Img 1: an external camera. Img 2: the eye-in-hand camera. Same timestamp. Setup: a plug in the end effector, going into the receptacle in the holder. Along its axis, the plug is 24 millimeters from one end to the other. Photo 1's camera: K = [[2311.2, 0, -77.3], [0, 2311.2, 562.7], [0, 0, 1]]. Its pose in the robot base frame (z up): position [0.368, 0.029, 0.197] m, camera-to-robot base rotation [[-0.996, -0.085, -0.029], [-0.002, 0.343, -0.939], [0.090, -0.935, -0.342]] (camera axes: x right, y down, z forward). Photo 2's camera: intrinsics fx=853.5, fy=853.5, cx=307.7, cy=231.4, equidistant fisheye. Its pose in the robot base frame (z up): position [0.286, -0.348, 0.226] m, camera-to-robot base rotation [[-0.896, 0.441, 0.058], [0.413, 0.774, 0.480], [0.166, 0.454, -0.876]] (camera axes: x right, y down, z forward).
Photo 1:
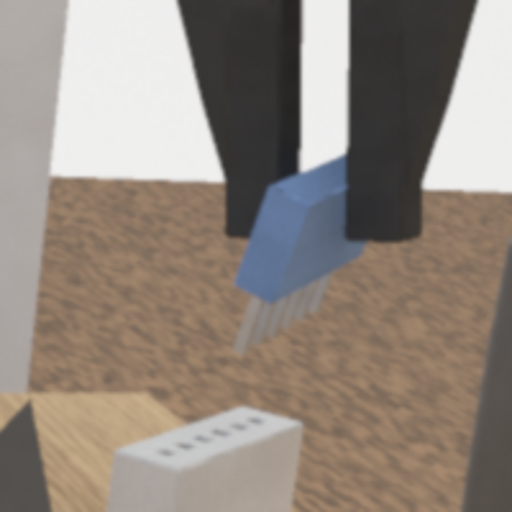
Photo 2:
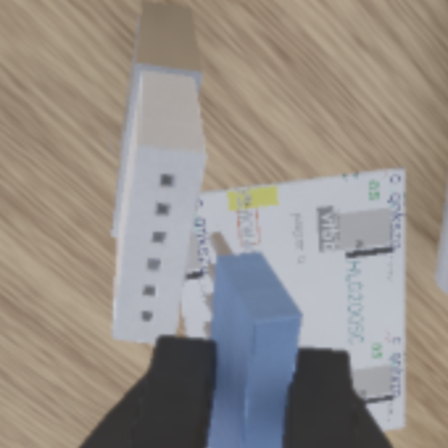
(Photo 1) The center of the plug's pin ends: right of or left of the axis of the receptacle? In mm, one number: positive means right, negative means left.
+6.9
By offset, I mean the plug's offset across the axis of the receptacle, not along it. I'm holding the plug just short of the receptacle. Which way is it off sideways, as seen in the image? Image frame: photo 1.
Right.
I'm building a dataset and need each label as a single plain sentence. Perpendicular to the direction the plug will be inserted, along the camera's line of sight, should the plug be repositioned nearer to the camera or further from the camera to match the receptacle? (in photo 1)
It should be repositioned further from the camera.
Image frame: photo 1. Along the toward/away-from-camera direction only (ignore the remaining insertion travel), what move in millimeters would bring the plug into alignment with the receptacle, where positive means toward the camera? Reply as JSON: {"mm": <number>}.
{"mm": -3.1}
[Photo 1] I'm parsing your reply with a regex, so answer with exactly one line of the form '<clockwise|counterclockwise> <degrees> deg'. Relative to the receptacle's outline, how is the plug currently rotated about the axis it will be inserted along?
counterclockwise 6 deg
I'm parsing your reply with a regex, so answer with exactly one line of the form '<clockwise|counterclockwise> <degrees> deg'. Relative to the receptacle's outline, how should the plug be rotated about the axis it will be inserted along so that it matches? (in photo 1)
clockwise 6 deg
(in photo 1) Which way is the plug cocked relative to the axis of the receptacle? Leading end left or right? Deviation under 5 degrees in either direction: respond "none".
left
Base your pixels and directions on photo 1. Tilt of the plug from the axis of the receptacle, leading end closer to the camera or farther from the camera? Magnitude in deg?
farther, 8 degrees
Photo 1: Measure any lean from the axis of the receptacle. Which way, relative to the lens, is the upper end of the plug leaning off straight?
Toward the lens
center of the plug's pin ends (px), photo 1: [277, 329]
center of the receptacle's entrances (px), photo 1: [212, 435]
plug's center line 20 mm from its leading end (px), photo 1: [326, 199]
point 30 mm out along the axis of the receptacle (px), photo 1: [240, 230]
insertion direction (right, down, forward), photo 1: [-0.09, 0.94, 0.34]
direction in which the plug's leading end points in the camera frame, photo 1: [-0.26, 0.83, 0.49]
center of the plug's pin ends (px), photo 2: [209, 311]
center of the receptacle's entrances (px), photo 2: [156, 252]
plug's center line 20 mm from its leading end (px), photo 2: [256, 399]
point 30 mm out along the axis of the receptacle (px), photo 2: [159, 359]
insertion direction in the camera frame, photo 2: [-0.17, -0.45, 0.88]
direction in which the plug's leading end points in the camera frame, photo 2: [-0.39, -0.50, 0.78]
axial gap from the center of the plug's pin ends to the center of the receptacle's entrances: 17.4 mm
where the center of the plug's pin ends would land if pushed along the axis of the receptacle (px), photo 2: [202, 254]
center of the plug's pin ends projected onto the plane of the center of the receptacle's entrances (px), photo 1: [259, 448]
